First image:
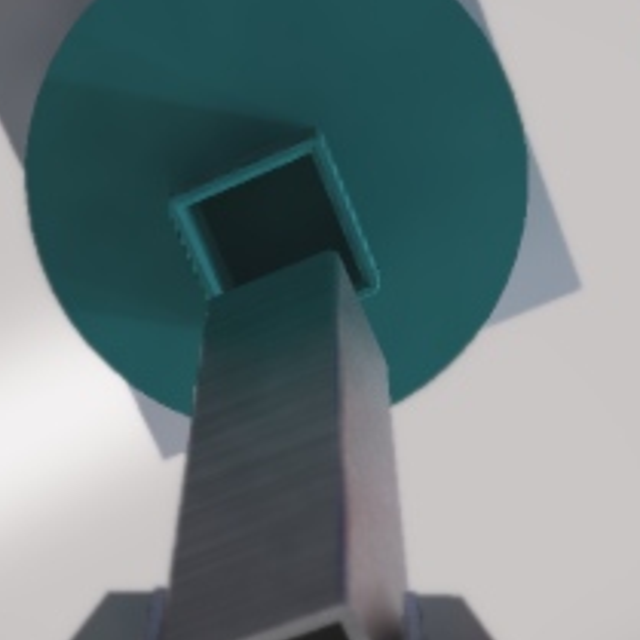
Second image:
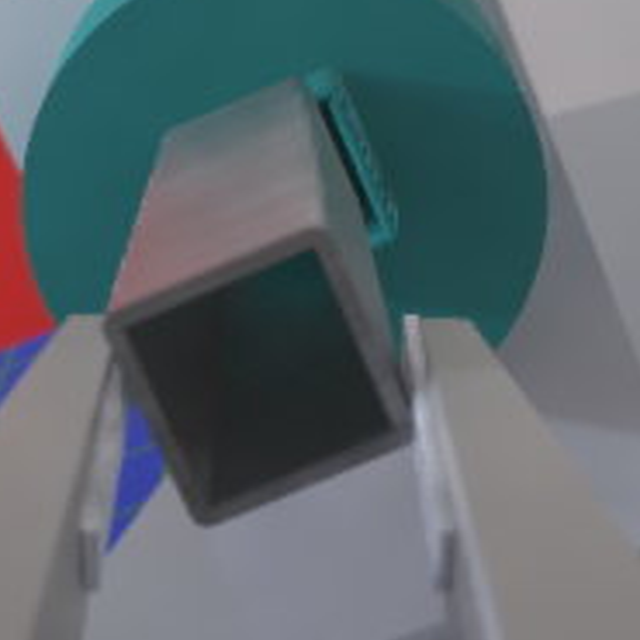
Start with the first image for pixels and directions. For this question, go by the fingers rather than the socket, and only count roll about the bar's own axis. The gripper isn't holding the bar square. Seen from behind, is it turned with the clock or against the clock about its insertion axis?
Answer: It's turned against the clock.
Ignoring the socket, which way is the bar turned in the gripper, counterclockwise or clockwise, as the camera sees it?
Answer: It's turned counterclockwise in the gripper.
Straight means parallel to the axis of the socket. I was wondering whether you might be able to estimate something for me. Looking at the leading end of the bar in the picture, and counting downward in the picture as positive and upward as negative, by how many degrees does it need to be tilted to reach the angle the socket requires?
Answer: +8.2°
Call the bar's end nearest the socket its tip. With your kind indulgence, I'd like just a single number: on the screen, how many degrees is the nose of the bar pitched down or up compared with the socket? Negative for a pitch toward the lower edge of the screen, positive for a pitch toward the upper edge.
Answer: +8.2°
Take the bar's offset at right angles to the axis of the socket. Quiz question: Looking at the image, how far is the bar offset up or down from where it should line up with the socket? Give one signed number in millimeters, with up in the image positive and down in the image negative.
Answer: -9.3 mm
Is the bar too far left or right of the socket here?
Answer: right
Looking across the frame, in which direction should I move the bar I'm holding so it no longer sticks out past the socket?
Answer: To the left.
